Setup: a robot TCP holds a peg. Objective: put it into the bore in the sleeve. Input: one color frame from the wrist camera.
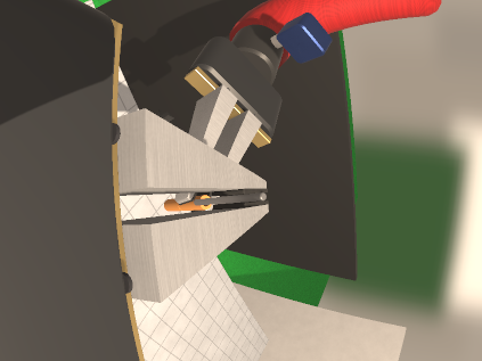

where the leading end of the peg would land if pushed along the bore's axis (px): (195, 202)
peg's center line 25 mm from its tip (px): (217, 200)
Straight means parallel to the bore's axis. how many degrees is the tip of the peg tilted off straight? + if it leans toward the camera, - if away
-3°
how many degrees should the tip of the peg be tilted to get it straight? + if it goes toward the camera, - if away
+3°
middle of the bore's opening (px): (205, 202)
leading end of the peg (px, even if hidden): (196, 202)
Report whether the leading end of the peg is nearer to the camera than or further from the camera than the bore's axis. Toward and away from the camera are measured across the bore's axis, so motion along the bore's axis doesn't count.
nearer
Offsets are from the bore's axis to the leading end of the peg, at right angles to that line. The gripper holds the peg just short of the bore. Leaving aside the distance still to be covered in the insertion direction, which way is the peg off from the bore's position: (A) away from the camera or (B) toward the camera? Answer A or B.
B
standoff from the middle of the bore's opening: 0.7 mm
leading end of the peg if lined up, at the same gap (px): (206, 202)
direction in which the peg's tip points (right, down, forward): [-0.69, 0.07, 0.72]
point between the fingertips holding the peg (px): (253, 197)
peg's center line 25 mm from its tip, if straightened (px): (219, 200)
